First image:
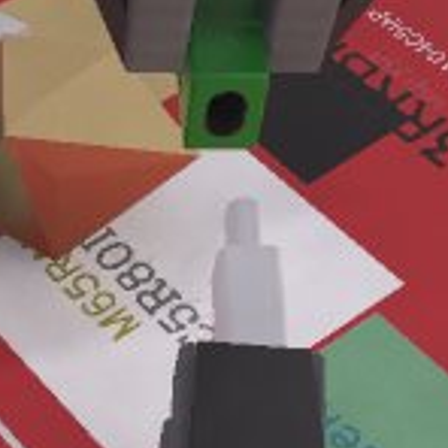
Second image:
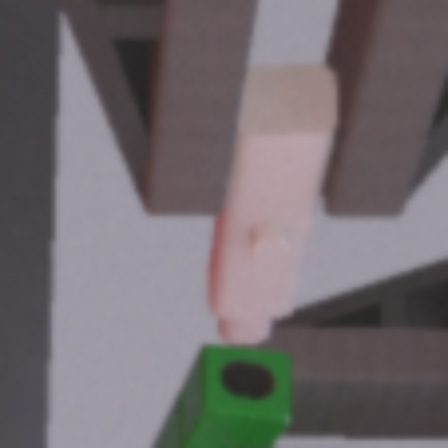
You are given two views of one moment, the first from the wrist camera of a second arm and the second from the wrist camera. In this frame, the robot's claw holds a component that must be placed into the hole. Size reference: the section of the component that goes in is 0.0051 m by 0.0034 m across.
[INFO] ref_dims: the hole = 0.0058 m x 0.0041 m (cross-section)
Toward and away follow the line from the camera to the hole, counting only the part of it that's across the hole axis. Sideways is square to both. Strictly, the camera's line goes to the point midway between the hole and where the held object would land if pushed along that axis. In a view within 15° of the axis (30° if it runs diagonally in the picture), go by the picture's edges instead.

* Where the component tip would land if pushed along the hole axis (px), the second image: (213, 387)

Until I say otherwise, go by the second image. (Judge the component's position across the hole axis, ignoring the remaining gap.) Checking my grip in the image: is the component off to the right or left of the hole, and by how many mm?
Left, 2.7 mm

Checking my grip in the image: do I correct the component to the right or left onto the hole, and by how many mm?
Right, 2.7 mm
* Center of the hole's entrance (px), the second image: (247, 379)

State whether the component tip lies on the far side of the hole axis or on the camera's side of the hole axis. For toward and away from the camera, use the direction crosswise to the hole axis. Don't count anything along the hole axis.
Camera's side

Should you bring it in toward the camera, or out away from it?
Out away from it
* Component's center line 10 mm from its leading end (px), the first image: (247, 295)
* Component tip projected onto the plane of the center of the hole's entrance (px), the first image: (232, 142)
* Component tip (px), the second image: (243, 329)

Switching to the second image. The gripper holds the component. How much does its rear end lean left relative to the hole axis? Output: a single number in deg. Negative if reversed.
10

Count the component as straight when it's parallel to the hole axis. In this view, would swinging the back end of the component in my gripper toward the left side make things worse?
Yes
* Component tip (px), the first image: (241, 211)
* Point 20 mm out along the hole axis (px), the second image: (314, 259)
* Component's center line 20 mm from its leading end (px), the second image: (268, 190)
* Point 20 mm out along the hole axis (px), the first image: (242, 254)

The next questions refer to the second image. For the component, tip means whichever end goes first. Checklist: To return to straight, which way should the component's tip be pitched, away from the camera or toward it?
The tip should be pitched 5° toward the camera.

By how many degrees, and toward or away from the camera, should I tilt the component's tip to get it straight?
5 degrees, toward the camera.
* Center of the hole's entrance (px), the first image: (225, 115)
